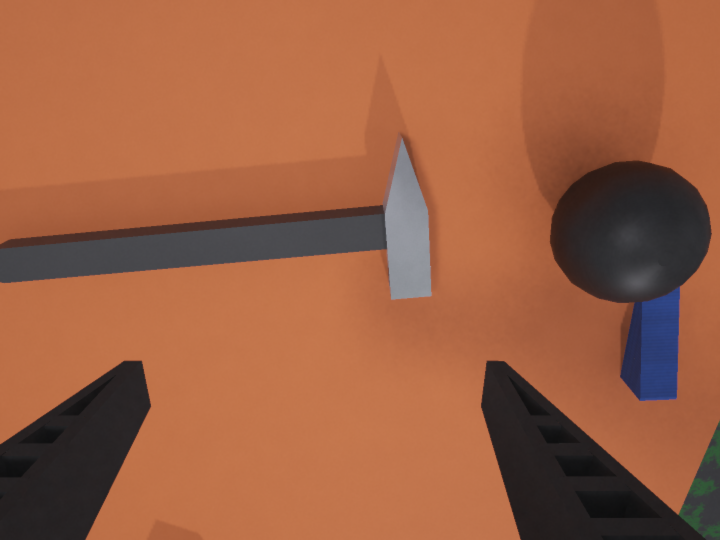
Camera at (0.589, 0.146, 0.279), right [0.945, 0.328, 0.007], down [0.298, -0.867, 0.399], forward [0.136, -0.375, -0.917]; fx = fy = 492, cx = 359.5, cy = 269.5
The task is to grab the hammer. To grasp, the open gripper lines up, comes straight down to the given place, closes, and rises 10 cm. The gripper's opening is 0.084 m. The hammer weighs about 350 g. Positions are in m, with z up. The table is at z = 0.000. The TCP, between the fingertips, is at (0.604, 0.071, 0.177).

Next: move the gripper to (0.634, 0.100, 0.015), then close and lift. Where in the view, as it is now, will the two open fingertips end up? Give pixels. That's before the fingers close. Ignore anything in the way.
(329, 172) and (486, 173)

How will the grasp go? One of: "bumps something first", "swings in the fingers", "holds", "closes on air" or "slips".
holds
